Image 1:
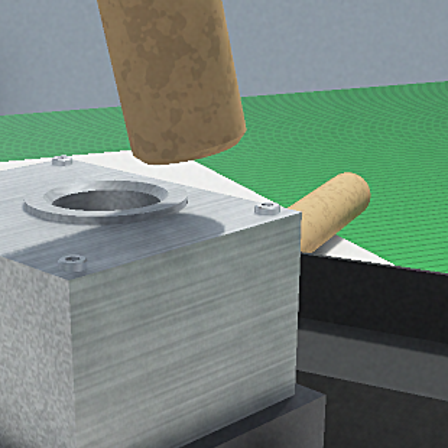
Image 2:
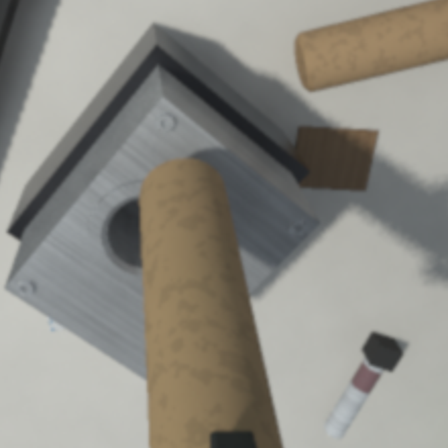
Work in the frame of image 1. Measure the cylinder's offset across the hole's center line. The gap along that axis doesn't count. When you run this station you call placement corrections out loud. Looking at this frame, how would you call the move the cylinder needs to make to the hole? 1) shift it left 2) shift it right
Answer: 1
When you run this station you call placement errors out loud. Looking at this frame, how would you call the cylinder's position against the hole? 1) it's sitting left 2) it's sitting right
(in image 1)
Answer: 2
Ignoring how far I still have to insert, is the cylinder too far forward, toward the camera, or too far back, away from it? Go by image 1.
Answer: It's too far forward.
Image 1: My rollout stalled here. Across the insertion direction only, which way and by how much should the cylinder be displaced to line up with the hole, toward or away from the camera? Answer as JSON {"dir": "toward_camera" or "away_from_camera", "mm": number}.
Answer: {"dir": "away_from_camera", "mm": 14}
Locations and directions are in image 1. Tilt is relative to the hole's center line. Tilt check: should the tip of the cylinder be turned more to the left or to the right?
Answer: left
